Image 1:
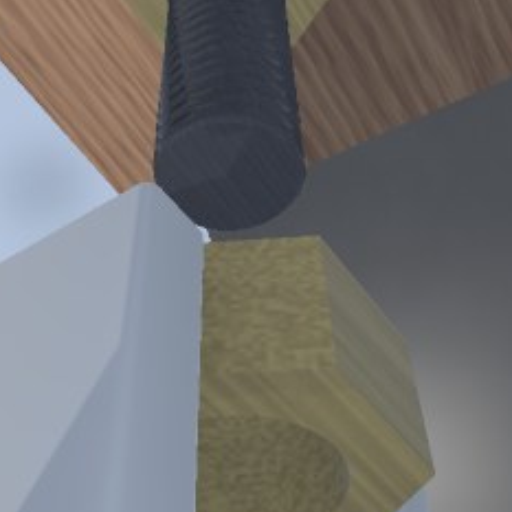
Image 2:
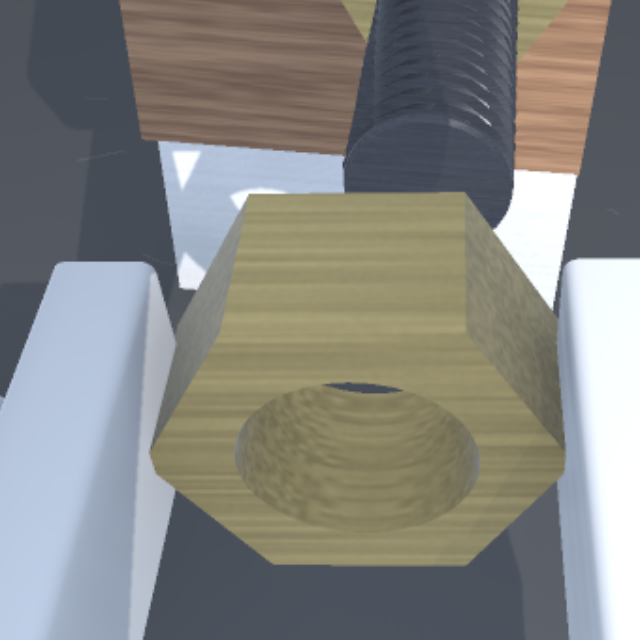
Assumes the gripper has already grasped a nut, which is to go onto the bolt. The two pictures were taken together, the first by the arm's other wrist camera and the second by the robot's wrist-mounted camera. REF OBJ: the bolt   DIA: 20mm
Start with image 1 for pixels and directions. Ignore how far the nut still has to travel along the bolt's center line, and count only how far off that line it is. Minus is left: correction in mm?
-0.7 mm

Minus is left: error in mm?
0.7 mm

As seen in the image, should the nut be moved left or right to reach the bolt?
Left

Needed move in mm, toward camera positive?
4.5 mm

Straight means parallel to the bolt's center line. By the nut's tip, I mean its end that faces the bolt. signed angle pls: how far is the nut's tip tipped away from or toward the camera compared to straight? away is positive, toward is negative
+3°

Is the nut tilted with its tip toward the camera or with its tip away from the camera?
It's tilted 3° with its tip away from the camera.

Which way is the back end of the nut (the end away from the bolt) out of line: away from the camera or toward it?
Toward it
